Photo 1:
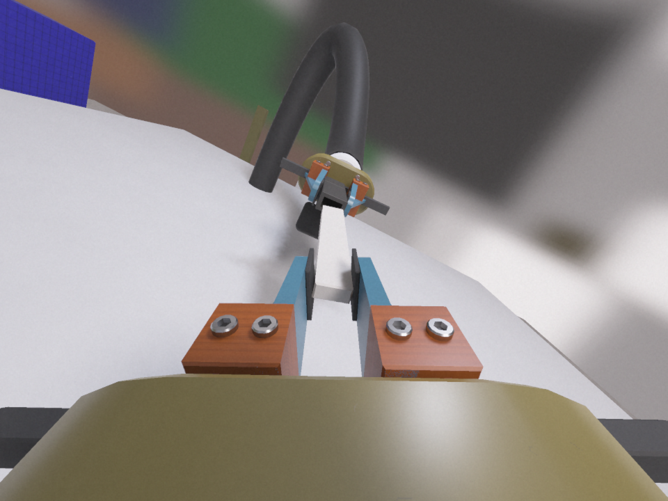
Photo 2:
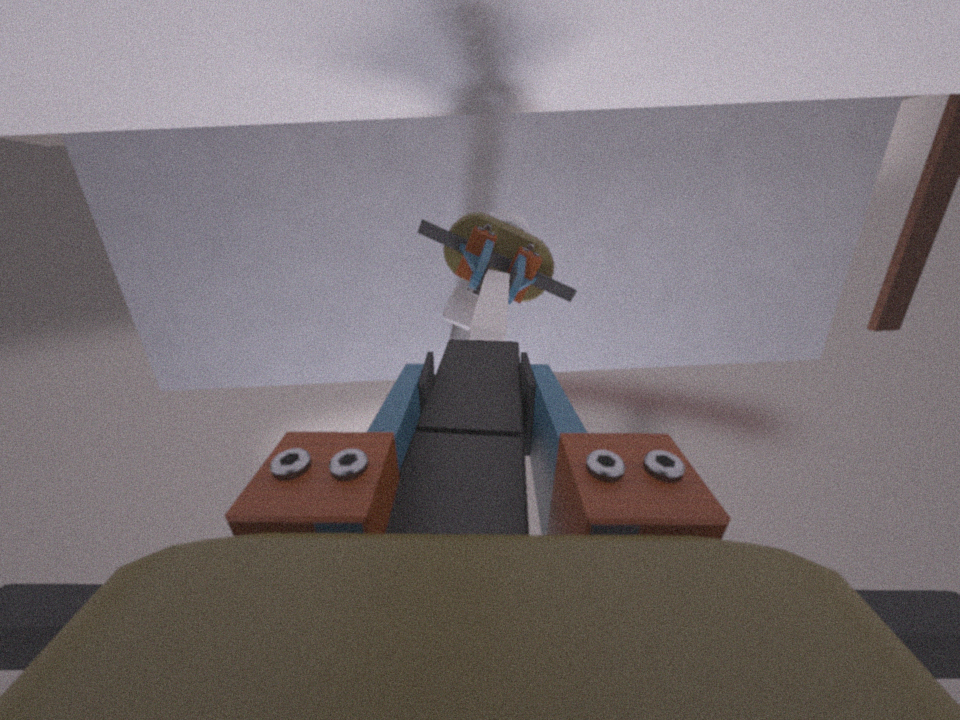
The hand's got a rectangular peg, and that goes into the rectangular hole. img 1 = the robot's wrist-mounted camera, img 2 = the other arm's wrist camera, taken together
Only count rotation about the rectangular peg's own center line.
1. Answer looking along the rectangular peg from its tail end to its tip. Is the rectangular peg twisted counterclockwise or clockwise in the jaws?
clockwise

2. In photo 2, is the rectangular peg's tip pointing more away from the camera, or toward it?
toward

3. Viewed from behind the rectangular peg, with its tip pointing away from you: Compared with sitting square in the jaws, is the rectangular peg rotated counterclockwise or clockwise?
clockwise

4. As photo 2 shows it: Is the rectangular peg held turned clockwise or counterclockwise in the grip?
counterclockwise

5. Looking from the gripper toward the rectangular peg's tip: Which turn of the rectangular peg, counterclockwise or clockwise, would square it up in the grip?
counterclockwise
